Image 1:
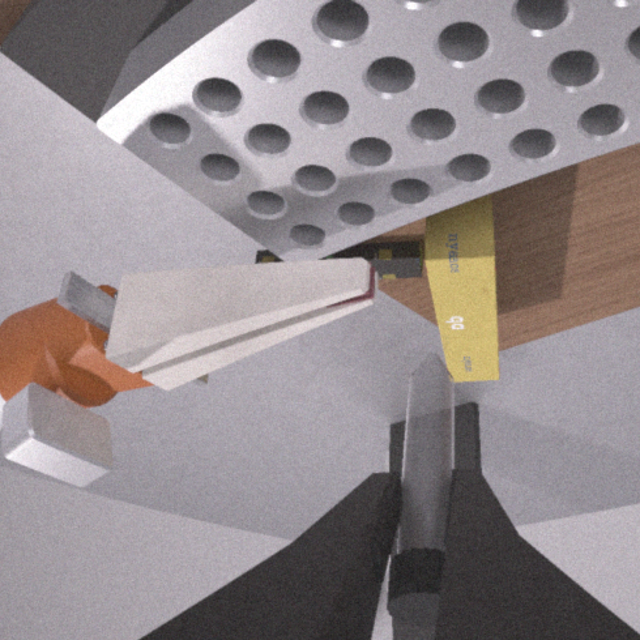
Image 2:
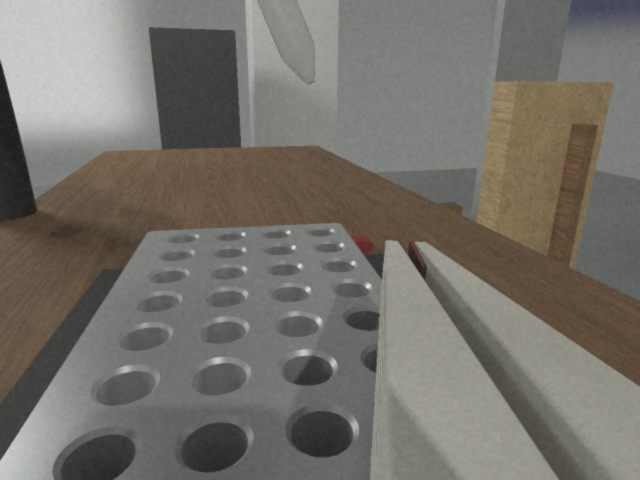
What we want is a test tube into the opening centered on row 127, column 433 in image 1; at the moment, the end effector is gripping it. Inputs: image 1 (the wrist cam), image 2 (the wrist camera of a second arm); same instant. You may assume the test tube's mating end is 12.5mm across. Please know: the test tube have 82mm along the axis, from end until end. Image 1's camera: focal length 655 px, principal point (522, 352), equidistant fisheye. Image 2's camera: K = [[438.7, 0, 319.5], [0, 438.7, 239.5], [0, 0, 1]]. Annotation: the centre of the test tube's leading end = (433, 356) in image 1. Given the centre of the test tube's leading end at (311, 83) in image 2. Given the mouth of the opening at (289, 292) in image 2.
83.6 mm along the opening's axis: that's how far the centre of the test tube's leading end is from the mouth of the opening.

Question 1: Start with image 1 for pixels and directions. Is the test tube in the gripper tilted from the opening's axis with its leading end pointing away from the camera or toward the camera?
away

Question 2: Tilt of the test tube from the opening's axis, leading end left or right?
right

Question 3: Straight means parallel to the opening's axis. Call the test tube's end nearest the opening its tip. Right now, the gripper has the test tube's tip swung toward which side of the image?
Right

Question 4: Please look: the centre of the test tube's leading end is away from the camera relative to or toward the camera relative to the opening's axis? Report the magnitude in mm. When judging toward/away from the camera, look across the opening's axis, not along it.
away, 10 mm

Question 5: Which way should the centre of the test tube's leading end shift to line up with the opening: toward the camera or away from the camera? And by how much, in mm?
toward, 10 mm

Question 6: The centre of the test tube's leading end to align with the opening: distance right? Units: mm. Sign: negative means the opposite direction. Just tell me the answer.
-1

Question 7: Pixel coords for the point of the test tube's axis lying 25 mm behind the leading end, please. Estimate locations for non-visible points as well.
(430, 417)

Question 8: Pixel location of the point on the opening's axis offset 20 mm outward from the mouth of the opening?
(432, 169)

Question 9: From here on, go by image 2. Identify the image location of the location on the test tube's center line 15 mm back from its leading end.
(293, 41)

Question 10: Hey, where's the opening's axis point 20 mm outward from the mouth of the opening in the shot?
(288, 247)

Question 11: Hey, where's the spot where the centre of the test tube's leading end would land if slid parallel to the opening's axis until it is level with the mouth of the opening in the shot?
(311, 295)

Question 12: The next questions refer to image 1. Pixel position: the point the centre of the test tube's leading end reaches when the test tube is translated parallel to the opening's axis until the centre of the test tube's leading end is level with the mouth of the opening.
(434, 146)
